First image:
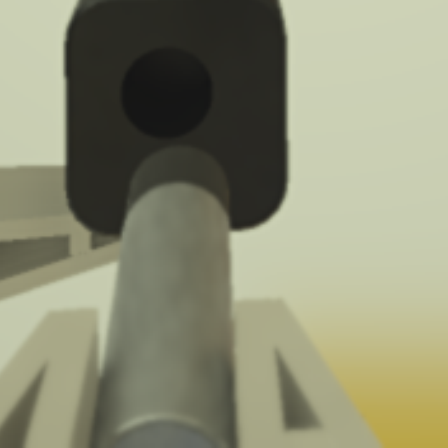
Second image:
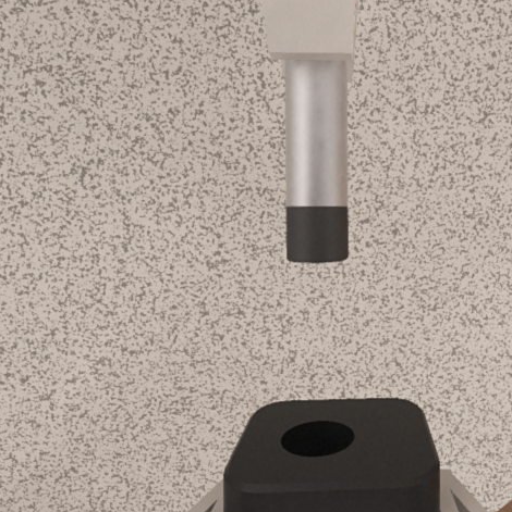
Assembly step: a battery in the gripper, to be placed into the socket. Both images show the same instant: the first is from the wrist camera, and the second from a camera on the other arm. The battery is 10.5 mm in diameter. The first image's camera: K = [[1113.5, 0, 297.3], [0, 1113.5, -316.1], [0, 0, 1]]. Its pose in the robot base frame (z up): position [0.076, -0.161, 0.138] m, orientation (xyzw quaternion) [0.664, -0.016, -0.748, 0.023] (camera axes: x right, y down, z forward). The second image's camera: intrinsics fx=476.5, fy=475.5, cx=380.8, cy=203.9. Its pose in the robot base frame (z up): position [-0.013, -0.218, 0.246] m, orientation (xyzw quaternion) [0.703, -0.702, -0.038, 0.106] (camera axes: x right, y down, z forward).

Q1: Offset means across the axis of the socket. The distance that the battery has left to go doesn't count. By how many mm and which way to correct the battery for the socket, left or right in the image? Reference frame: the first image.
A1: 2.4 mm left
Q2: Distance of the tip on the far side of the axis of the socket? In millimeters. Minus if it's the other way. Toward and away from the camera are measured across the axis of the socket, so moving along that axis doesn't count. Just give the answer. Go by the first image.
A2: -0.2
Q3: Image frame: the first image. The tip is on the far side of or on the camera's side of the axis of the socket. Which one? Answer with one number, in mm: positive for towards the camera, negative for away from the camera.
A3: 0.2
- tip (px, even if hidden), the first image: (179, 193)
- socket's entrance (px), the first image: (167, 93)
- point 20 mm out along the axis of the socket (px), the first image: (160, 157)
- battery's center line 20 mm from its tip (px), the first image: (172, 297)
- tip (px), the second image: (317, 260)
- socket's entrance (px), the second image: (318, 437)
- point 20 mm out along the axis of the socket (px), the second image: (317, 317)
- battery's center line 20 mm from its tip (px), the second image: (316, 142)
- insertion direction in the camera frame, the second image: [0.01, 1.00, 0.01]
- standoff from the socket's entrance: 29.2 mm
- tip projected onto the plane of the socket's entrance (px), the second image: (319, 430)
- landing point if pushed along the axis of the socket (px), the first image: (185, 92)
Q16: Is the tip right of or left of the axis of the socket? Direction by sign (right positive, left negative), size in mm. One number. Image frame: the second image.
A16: 0.2
